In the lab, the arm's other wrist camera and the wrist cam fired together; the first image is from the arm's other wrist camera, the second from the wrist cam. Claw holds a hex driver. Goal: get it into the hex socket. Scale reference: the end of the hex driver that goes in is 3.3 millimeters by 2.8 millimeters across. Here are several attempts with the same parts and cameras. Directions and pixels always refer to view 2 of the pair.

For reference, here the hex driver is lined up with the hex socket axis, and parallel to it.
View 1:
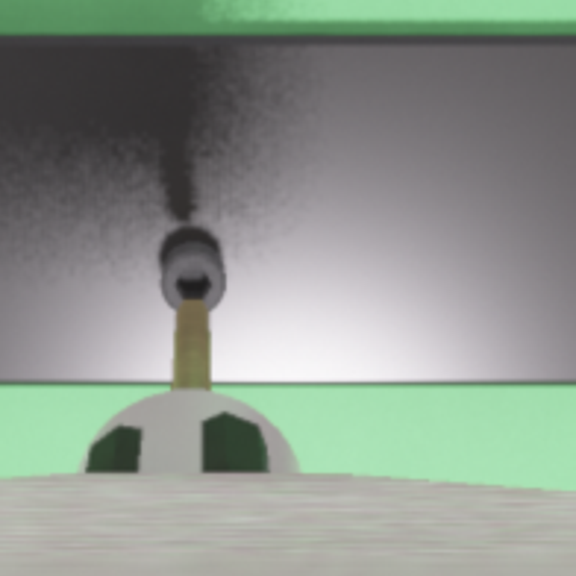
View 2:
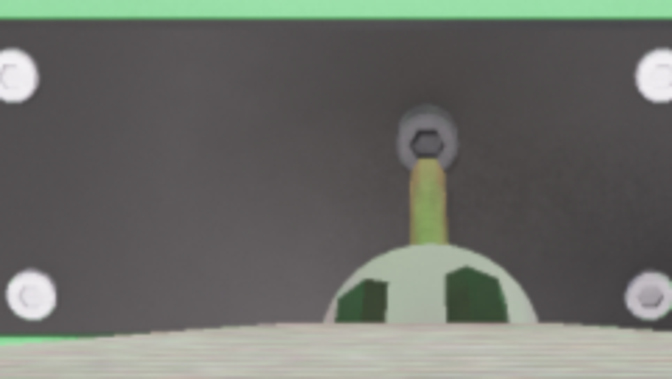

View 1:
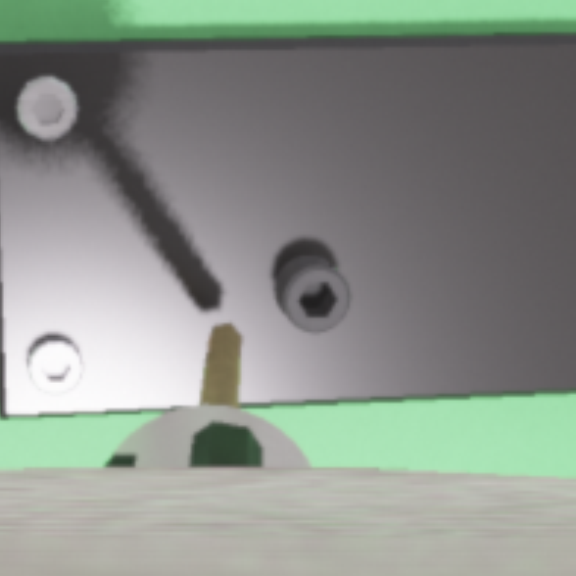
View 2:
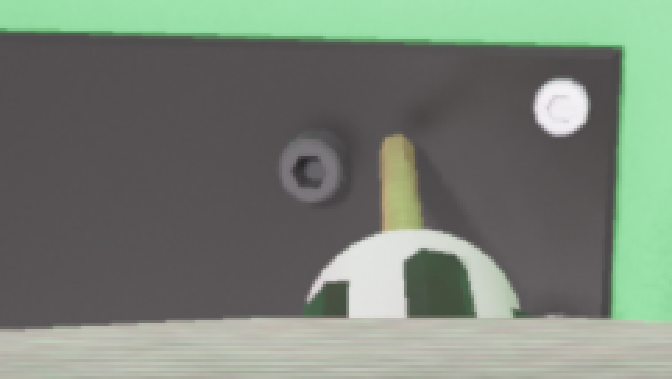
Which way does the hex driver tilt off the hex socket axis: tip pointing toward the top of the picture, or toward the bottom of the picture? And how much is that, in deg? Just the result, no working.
up, 1.3°

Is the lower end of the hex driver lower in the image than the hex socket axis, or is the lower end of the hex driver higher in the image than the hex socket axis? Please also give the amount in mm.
higher, 2.9 mm
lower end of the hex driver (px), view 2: [396, 149]
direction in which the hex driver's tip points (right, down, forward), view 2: [-0.03, -0.41, 0.91]

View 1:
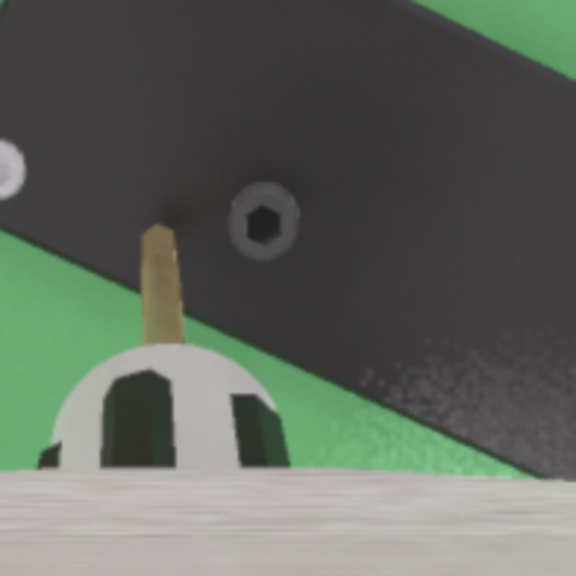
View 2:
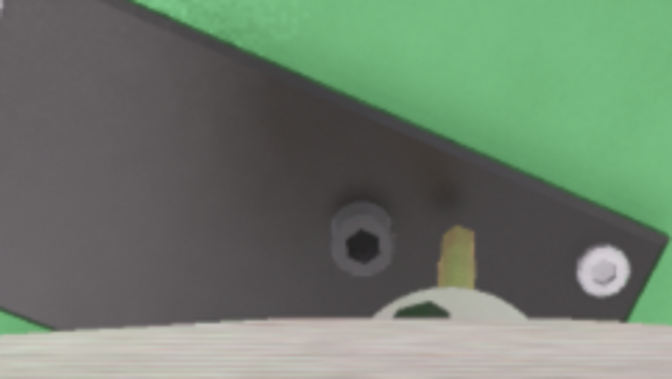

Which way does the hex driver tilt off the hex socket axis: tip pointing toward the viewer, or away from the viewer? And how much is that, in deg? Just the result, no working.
away, 6.4°
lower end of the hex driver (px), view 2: [458, 240]
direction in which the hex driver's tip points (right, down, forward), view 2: [0.03, -0.33, 0.94]

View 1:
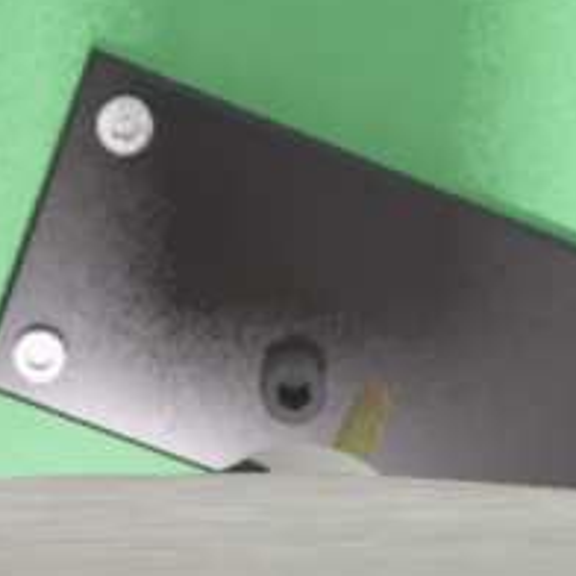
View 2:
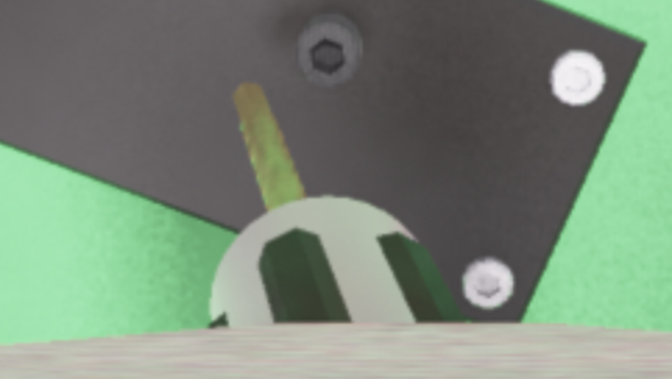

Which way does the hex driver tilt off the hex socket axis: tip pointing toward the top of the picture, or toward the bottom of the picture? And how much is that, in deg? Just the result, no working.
up, 1.1°

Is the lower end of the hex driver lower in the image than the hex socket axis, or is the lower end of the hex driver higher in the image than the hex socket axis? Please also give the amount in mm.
lower, 1.6 mm
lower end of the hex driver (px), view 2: [249, 97]
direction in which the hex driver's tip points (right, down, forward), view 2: [-0.18, -0.46, 0.87]

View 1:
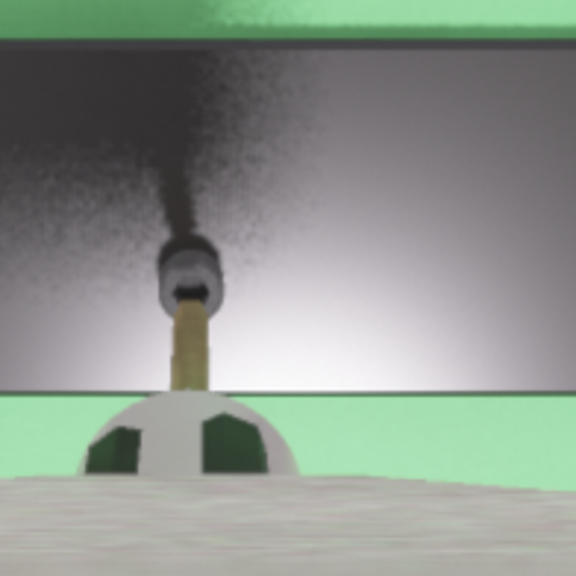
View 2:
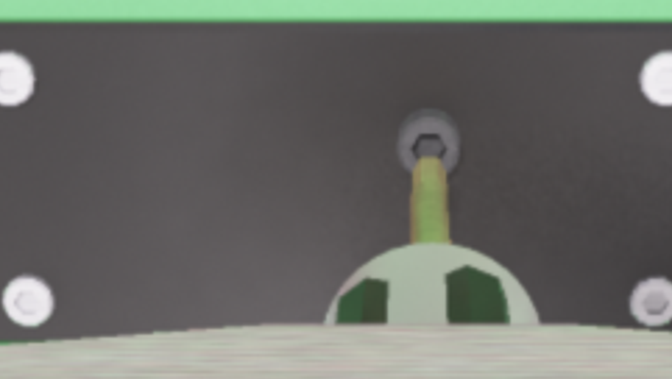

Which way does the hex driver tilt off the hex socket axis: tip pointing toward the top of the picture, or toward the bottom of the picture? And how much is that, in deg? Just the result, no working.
up, 0.1°

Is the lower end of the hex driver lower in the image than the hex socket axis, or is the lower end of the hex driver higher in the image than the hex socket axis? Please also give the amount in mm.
0.0 mm
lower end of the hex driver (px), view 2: [429, 171]
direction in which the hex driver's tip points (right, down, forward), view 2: [0.00, -0.39, 0.92]
